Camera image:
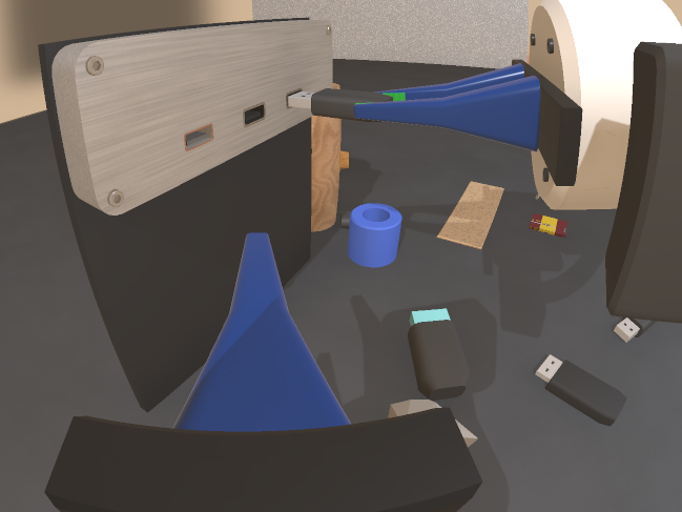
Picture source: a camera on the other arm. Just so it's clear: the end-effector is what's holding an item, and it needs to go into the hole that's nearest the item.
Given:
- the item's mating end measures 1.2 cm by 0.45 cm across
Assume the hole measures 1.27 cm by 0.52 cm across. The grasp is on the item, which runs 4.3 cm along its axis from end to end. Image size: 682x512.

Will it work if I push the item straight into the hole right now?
Yes. It's lined up and straight, so guide it straight in.

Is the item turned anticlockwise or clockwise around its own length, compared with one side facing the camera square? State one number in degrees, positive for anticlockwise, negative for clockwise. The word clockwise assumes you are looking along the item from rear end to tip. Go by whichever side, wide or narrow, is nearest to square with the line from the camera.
+15

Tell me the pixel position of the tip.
[294, 98]

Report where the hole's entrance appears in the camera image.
[294, 98]

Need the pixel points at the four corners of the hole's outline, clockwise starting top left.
[287, 95], [301, 89], [301, 100], [287, 107]

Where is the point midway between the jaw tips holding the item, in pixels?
[362, 104]

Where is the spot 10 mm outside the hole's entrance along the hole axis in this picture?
[314, 100]

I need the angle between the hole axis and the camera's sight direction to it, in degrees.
61

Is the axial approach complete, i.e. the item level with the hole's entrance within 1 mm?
yes

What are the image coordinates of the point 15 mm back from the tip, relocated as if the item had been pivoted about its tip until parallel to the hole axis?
[325, 101]

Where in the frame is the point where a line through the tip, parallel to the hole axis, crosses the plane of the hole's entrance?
[294, 98]
